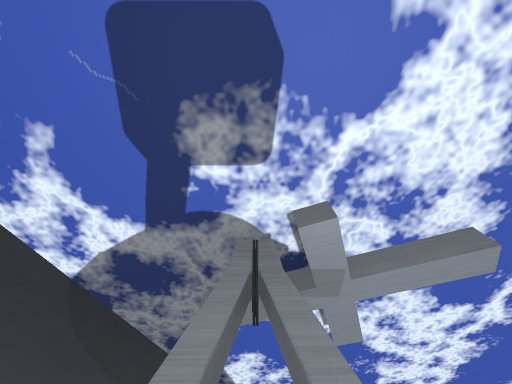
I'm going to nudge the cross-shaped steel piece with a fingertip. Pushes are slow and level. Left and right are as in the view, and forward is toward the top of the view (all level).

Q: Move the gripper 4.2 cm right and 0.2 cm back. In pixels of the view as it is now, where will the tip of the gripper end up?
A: (353, 255)

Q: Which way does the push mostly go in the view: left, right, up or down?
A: right

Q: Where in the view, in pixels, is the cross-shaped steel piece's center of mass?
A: (331, 283)

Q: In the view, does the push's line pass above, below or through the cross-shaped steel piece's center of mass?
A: Above it

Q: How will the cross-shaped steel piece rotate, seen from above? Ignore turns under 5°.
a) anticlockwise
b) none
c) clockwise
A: c

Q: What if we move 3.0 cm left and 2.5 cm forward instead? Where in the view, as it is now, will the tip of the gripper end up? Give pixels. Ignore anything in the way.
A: (174, 198)

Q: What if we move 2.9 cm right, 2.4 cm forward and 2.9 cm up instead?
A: (374, 259)

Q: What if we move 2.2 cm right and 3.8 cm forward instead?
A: (322, 164)
